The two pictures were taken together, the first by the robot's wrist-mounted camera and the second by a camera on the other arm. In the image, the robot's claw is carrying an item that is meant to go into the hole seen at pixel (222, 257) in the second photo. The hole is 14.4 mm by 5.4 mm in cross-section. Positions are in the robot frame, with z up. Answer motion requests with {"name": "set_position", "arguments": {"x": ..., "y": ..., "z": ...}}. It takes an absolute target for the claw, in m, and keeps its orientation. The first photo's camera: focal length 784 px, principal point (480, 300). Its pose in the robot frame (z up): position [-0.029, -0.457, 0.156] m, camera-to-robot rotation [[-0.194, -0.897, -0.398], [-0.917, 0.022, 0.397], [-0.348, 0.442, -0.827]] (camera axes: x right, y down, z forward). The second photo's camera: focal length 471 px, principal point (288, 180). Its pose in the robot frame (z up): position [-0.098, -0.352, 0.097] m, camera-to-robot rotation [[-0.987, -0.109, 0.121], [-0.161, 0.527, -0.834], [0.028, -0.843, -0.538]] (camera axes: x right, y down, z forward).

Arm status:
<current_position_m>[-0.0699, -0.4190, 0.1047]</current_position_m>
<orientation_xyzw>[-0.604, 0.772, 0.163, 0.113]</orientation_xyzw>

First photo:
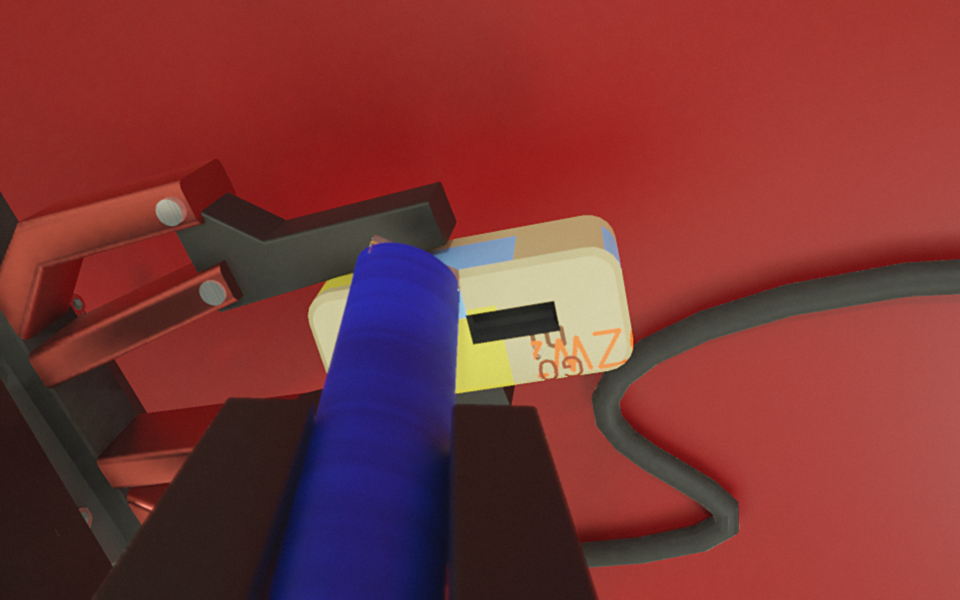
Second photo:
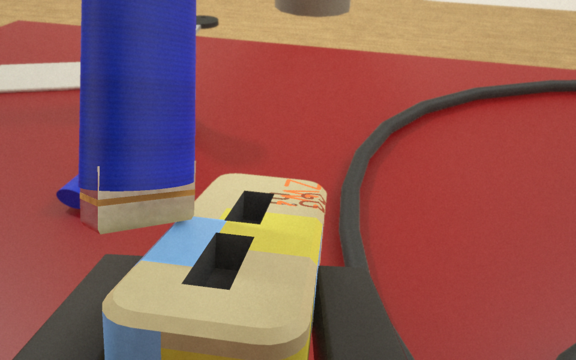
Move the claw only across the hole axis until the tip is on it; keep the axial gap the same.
{"name": "set_position", "arguments": {"x": -0.0830, "y": -0.4140, "z": 0.1061}}
